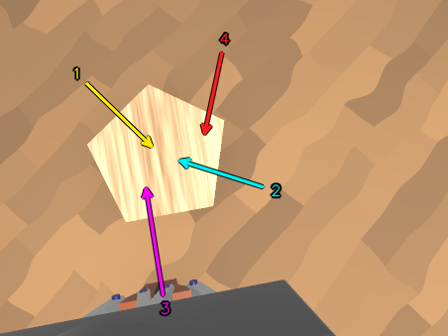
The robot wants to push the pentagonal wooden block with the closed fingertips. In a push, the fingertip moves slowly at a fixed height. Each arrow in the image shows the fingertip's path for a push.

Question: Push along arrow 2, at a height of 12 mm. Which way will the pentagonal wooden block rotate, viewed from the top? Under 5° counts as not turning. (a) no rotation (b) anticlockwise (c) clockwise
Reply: a
